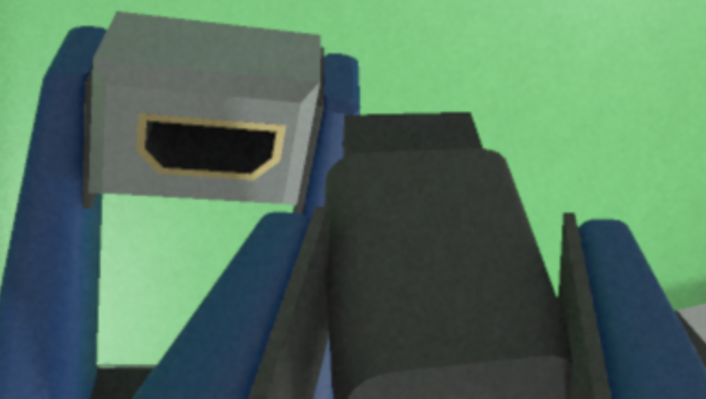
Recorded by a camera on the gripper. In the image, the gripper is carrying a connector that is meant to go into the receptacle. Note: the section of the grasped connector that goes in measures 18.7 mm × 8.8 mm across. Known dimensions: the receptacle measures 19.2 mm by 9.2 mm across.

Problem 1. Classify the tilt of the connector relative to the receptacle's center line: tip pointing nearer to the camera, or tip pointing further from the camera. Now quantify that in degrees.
Further, 2°

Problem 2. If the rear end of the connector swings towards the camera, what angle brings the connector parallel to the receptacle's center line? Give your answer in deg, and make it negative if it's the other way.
-2

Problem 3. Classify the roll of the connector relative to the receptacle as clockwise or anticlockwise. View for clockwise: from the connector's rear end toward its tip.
Anticlockwise

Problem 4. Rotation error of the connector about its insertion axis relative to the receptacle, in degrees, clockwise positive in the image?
-7

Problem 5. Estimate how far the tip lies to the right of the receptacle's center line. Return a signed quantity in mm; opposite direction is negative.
29.0

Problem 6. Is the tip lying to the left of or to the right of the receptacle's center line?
Right

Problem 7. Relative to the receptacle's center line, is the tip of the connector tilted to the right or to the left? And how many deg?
Left, 2°

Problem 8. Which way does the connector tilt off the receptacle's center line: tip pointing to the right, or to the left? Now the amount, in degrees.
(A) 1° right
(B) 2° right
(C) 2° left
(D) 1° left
C

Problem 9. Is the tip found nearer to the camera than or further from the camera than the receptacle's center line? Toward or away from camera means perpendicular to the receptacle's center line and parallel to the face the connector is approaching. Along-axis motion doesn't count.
Nearer

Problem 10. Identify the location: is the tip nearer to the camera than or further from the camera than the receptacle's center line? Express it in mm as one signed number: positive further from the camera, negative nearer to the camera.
-9.3
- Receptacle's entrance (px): [210, 148]
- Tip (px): [406, 136]
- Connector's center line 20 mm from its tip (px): [426, 237]
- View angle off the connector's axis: 39°
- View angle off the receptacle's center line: 42°

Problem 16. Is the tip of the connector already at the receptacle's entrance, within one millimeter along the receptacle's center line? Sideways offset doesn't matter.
No
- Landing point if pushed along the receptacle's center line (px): [401, 102]
